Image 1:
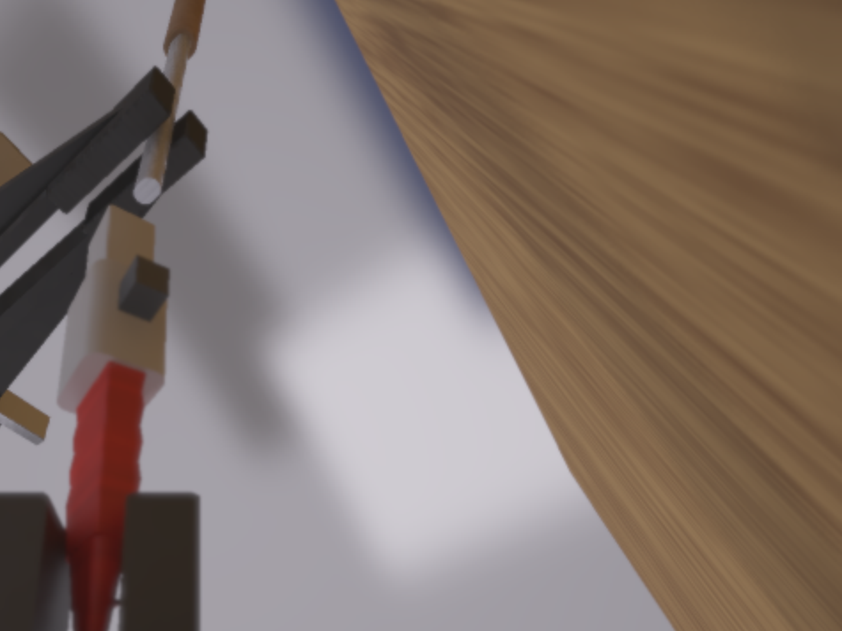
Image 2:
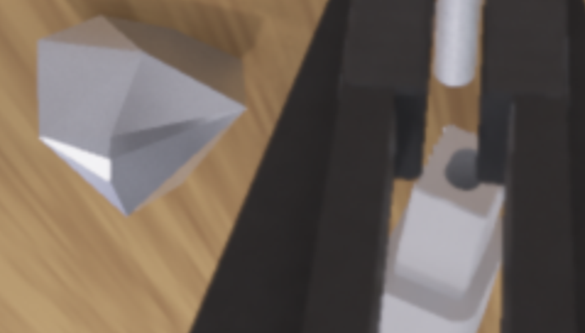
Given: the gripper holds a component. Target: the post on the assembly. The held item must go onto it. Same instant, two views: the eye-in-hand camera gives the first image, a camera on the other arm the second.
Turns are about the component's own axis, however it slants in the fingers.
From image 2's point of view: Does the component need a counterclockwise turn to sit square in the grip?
No
